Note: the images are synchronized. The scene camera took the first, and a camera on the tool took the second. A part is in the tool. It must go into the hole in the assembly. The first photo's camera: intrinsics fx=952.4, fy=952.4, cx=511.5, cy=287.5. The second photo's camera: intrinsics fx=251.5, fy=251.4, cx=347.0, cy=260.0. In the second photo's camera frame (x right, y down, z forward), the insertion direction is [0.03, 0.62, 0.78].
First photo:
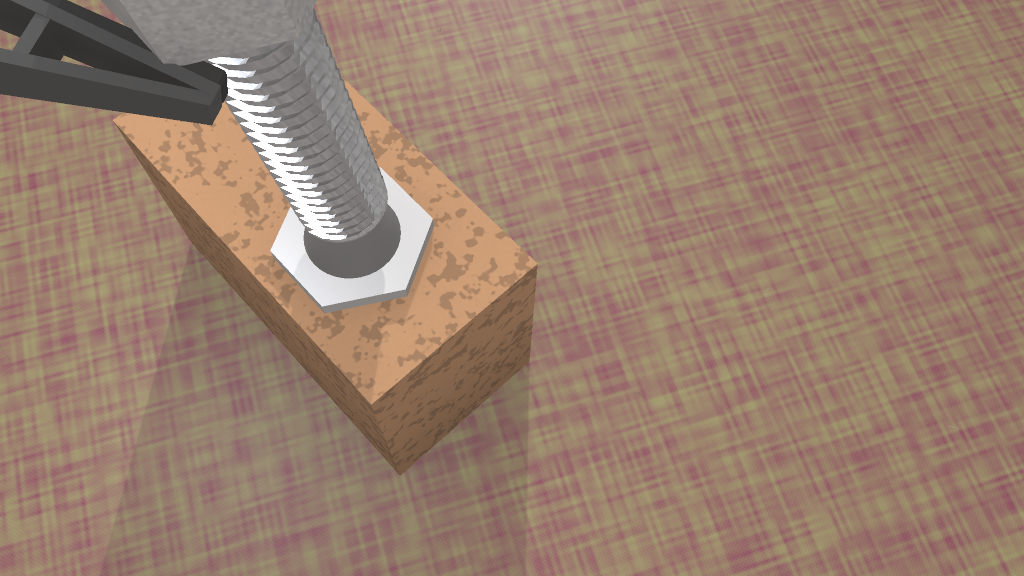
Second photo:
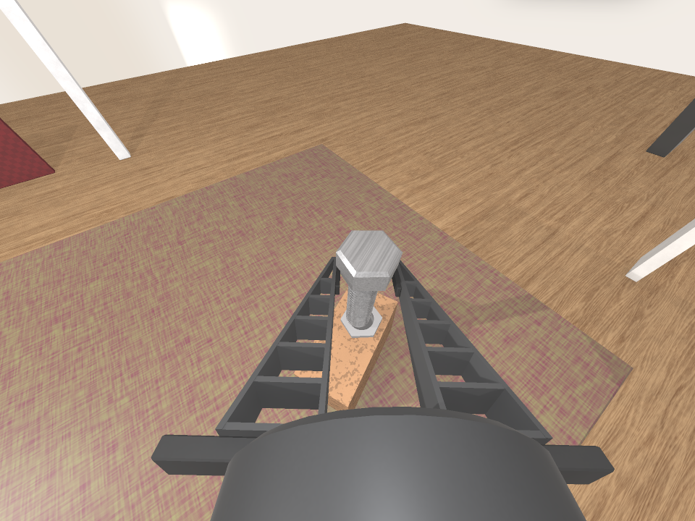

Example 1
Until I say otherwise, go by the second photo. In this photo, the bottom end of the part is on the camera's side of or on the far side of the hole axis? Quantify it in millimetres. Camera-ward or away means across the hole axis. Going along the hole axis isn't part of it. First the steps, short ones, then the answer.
The second photo: tip at (358, 316), hole at (361, 318)
The first photo: tip at (343, 202), hole at (352, 234)
Let g be the gap along the axis, d the offset away from the second photo's camera, and s the offset to the right in the second photo
s ≈ -2.9 mm
In the second photo it looks 1.4 mm out along the axis: 0.43 g + 0.9 d + 0.01 s = 1.4
In the first photo it looks 7.0 mm out along the axis: 0.48 g - 0.55 d - 0.68 s = 7.0
Solving: g = 7.9 mm, d = -2.2 mm
Final answer: camera's side, 2.2 mm
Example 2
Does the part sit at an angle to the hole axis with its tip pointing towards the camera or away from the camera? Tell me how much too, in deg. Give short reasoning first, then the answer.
Tip at (358, 316)
50 mm back along its center line: (363, 286)
If it were straight, that would be at (358, 282)
The difference has a component of 3.9 px towards the camera
At about 1.27 px/mm, that's 3.9 / 1.27 = 3.1 mm
Its top leans asin(3.1 / 50) = 4° that way, so its tip points away from the camera
Final answer: away, 4 deg
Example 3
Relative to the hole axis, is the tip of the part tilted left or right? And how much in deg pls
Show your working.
Tip at (358, 316)
50 mm back along its center line: (363, 286)
If it were straight, that would be at (358, 282)
The difference has a component of 5.4 px right
At about 1.51 px/mm, that's 5.4 / 1.51 = 3.6 mm
Its top leans asin(3.6 / 50) = 4° that way, so its tip points left
Final answer: left, 4 deg
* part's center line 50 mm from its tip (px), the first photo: (271, 62)
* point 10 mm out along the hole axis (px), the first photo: (345, 212)
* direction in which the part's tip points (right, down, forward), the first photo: [0.07, 0.37, 0.93]
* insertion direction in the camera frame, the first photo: [-0.01, 0.41, 0.91]
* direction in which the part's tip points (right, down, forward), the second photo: [-0.04, 0.57, 0.82]
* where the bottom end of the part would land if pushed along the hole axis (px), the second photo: (358, 320)
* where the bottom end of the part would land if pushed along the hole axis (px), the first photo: (348, 220)
